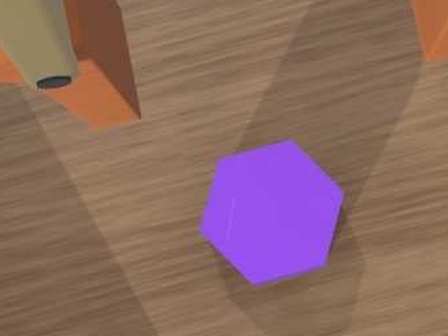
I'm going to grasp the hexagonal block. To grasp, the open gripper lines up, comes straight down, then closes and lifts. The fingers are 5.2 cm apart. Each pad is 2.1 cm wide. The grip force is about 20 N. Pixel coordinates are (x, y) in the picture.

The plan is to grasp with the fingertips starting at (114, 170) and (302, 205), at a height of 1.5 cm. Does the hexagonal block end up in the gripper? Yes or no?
No
